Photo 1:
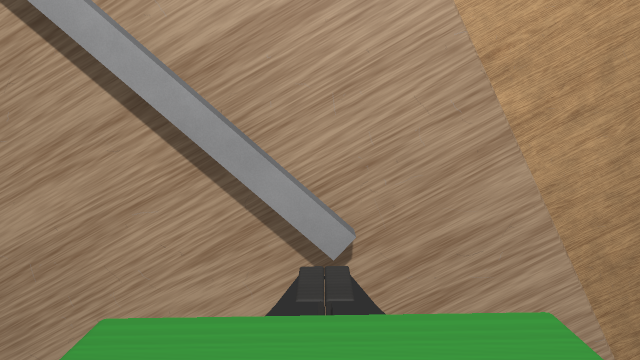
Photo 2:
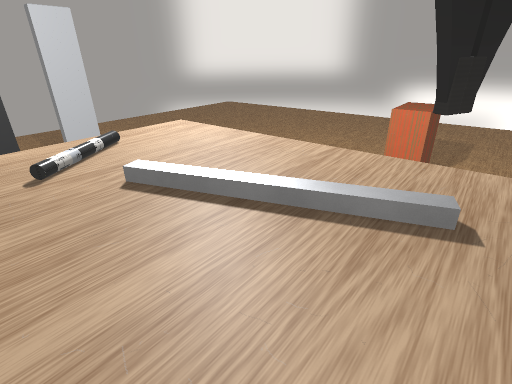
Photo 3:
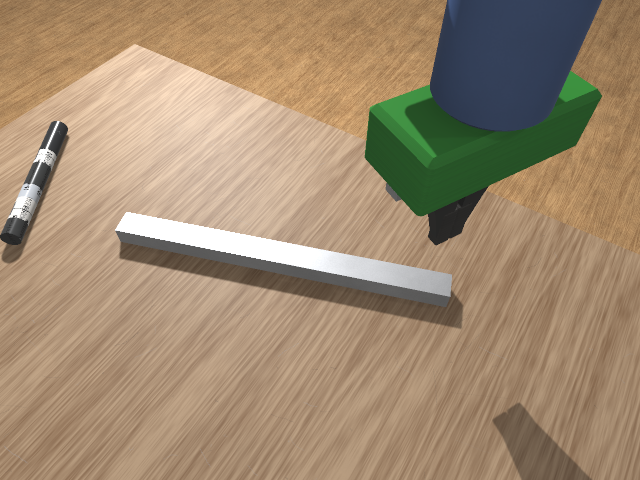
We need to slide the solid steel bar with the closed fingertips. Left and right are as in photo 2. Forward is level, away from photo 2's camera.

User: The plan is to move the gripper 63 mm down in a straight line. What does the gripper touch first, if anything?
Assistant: The solid steel bar
